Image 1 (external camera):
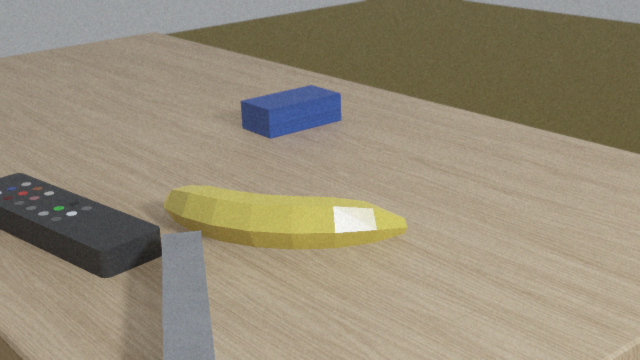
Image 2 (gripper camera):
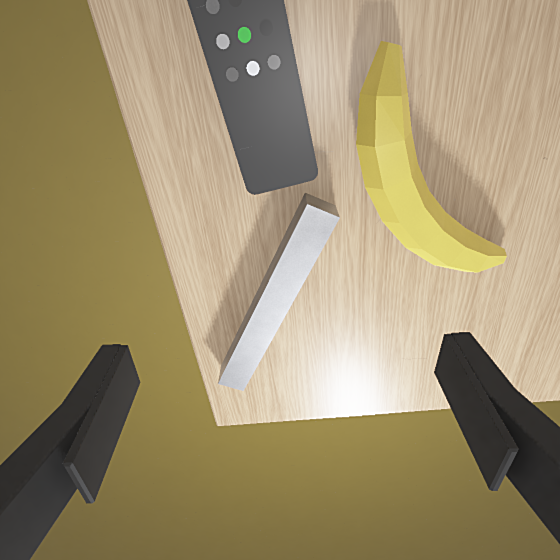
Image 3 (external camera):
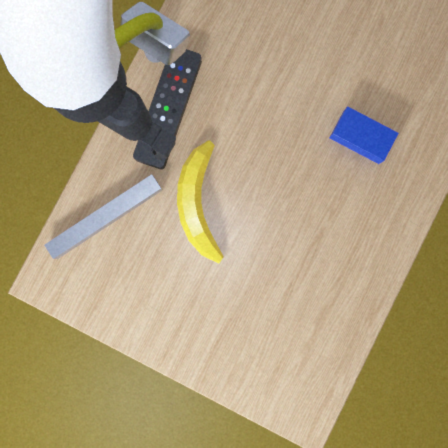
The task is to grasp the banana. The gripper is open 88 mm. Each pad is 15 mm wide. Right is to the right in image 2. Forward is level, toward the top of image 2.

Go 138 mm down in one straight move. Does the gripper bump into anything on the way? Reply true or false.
false
